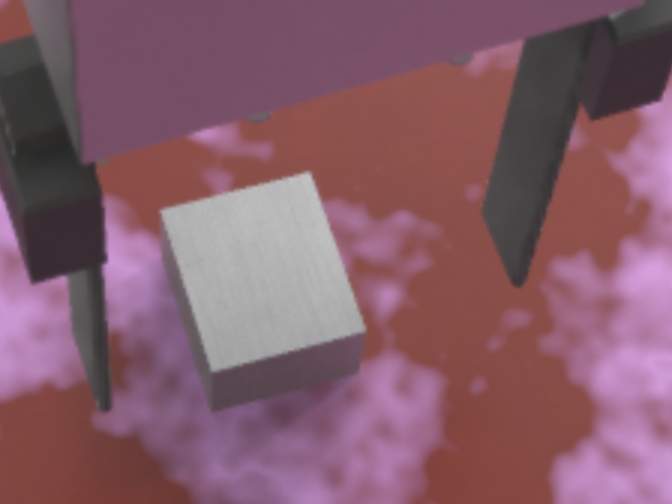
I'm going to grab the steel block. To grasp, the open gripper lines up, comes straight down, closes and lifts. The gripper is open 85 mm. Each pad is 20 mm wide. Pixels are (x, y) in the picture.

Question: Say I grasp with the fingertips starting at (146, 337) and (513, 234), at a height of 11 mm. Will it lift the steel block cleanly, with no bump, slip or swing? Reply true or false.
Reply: true
